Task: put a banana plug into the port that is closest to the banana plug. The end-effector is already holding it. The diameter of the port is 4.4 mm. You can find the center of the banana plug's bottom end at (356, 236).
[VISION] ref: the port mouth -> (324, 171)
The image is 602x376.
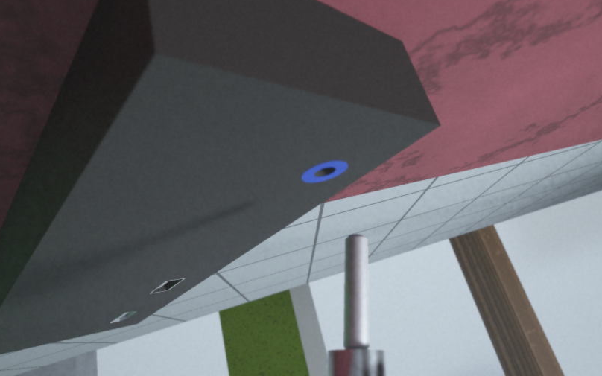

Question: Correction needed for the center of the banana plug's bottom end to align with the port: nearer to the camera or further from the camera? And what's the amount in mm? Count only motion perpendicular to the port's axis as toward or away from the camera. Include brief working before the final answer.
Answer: Leading end at (356, 236), port at (324, 171)
Gap along the axis ≈ 13.6 mm
Pushed straight in, it lands at (334, 167)
Its miss has a component of 0.9 px nearer to the camera
Scale that way ≈ 1.87 px/mm
Offset = 0.9 / 1.87 = 0.5 mm
Final answer: Further, 0.5 mm
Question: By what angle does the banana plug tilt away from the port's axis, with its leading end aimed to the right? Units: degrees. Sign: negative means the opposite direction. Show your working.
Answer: Leading end at (356, 236)
20 mm back along its center line: (356, 366)
If it were straight, that would be at (395, 358)
The difference has a component of 39.2 px to the left
At about 6.56 px/mm, that's 39.2 / 6.56 = 6.0 mm
Its back end leans asin(6.0 / 20) = 17° that way, so its leading end points to the right
Final answer: 17
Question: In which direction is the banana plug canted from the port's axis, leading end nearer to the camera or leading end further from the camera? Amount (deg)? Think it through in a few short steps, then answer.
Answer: If it were straight, the banana plug would be seen about 79° from end-on
It's seen about 72° from end-on
Its back end leans 79 - 72 = 7° nearer to the camera, so its leading end points further from the camera
Final answer: Further, 7°
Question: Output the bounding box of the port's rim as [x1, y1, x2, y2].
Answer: [313, 166, 335, 177]
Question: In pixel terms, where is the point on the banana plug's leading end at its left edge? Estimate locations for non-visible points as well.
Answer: (348, 236)
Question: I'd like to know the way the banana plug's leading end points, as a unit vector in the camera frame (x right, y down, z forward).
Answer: [0.00, -0.86, 0.52]
